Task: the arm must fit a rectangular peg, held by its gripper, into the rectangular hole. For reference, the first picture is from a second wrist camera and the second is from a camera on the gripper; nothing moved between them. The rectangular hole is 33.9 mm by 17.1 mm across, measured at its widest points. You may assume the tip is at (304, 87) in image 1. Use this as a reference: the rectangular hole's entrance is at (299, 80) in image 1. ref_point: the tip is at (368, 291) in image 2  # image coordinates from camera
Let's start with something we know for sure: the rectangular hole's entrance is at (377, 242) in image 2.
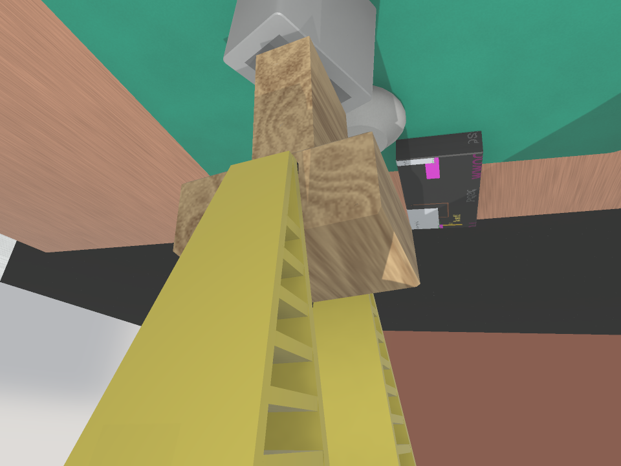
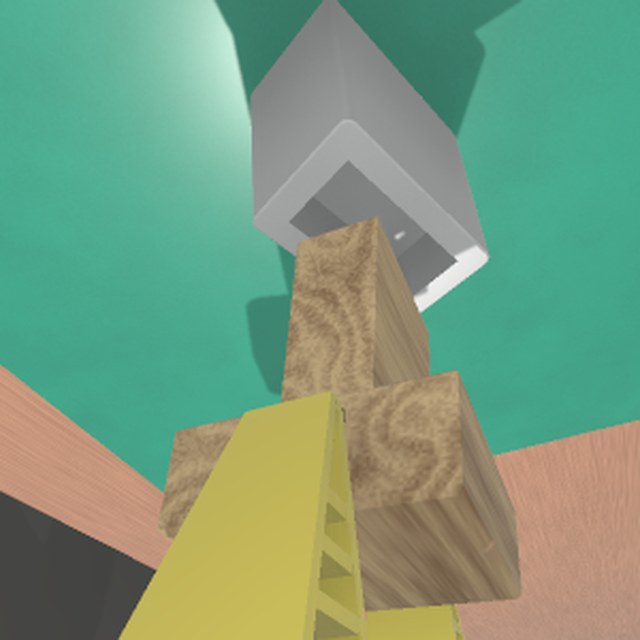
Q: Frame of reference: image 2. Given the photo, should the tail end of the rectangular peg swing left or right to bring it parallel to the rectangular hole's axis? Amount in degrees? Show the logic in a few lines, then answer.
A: Tip at (368, 291)
50 mm back along its center line: (361, 503)
If it were straight, that would be at (397, 495)
The difference has a component of 37.5 px left
At about 5.69 px/mm, that's 37.5 / 5.69 = 6.6 mm
Its tail end leans asin(6.6 / 50) = 8° that way, so its tip points right
Answer: 8° right
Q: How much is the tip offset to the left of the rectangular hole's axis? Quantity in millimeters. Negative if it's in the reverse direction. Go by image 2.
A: 3.3
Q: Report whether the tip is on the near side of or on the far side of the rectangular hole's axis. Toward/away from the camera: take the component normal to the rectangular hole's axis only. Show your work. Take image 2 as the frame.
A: Image 2: tip at (368, 291), rectangular hole at (377, 242)
Image 1: tip at (304, 87), rectangular hole at (299, 80)
Let g be the gap along the axis, d the offset away from image 2's camera, and s the offset to the right in image 2
s ≈ -3.3 mm
In image 2 it looks 9.1 mm out along the axis: 0.63 g + 0.78 d + 0.01 s = 9.1
In image 1 it looks 1.7 mm out along the axis: 0.73 g - 0.66 d + 0.18 s = 1.7
Solving: g = 7.9 mm, d = 5.3 mm
Answer: far side
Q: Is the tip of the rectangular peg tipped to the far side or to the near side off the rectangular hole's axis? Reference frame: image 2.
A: near side
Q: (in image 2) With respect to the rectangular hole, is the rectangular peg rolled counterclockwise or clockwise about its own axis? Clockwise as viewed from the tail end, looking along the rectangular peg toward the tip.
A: clockwise
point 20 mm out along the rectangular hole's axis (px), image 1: (293, 128)
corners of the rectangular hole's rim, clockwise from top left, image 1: (244, 62), (279, 34), (351, 97), (316, 117)
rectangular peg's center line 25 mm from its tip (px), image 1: (306, 150)
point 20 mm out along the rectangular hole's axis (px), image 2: (388, 311)
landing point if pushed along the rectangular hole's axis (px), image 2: (365, 265)
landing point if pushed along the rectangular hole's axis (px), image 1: (307, 68)
